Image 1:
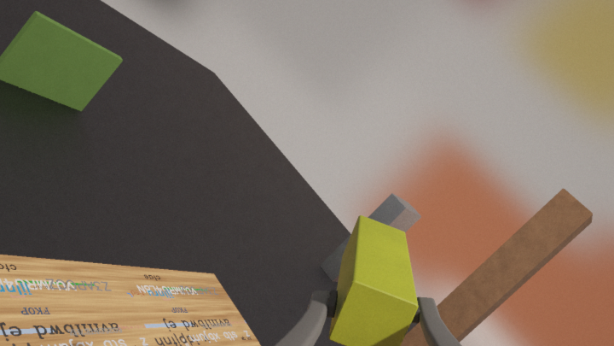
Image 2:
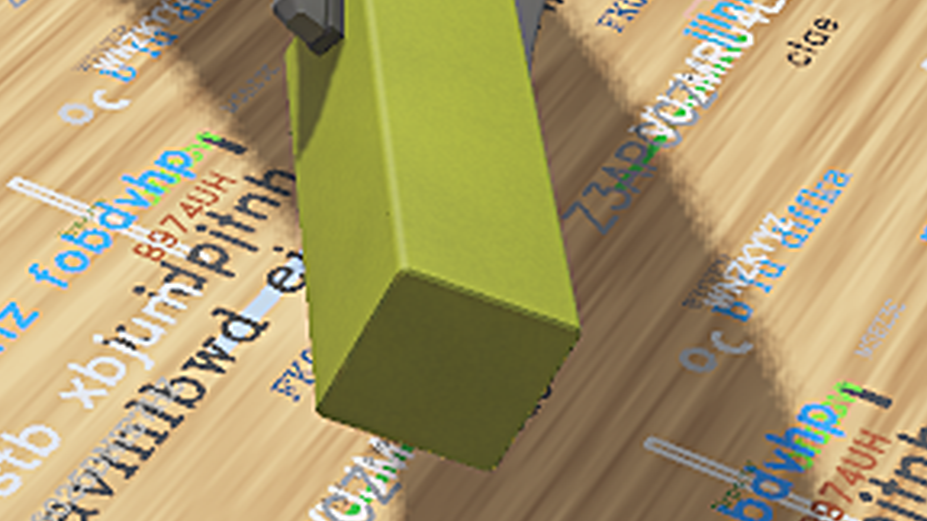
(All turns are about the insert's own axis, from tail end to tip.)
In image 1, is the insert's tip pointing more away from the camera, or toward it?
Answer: away
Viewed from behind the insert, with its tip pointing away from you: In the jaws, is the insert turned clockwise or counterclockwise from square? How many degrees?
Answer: 19° clockwise
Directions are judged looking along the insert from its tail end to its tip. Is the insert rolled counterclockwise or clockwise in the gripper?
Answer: clockwise
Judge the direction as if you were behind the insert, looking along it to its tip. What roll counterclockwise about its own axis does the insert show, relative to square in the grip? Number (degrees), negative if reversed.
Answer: -19
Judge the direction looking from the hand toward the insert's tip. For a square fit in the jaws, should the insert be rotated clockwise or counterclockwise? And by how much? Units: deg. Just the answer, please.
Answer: 19° counterclockwise
